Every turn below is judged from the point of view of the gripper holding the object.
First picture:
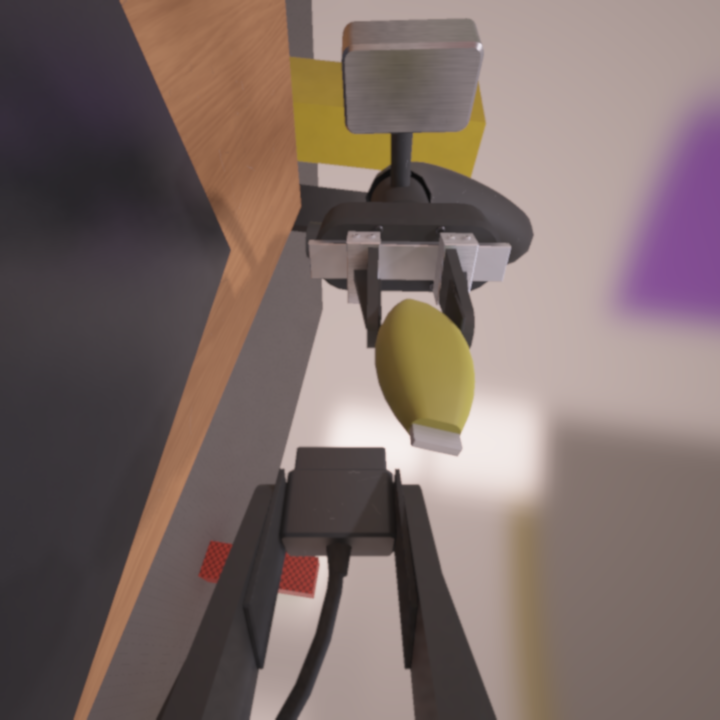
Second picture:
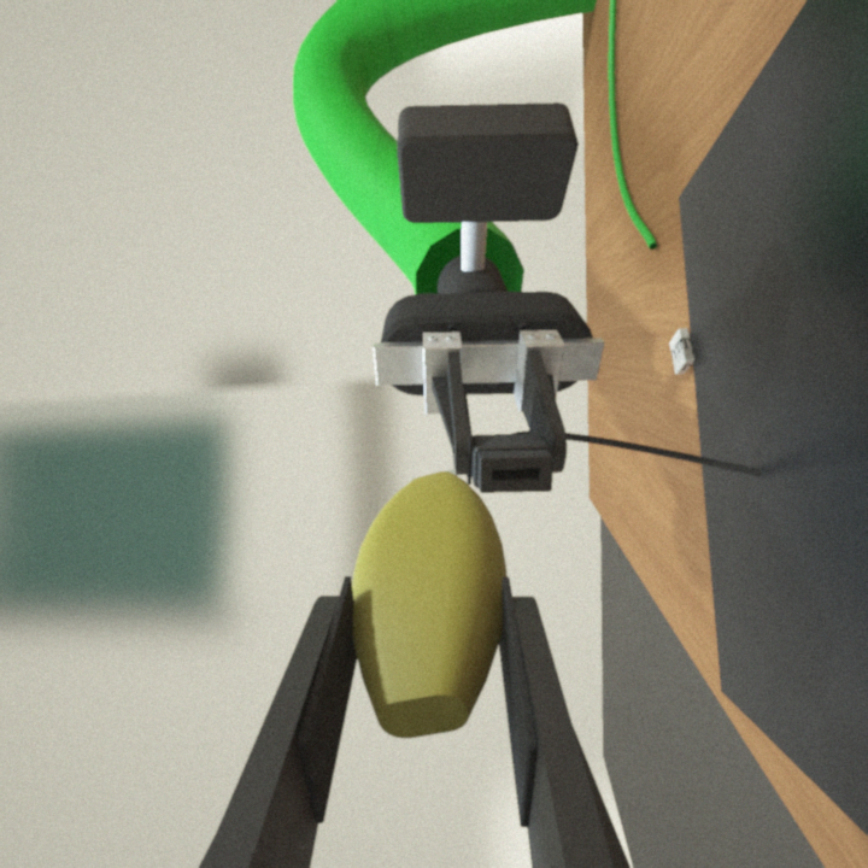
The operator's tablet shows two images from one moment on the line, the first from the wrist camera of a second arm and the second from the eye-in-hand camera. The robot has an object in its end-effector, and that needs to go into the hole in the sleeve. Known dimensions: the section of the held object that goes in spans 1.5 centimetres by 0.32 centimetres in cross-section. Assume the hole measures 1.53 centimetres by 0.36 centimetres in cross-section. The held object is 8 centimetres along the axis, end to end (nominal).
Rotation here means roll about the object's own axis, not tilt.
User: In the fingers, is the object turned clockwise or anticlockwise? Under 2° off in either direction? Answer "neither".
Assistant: Anticlockwise
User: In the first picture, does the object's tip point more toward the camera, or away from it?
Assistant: Toward
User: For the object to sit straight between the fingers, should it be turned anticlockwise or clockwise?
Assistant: Clockwise
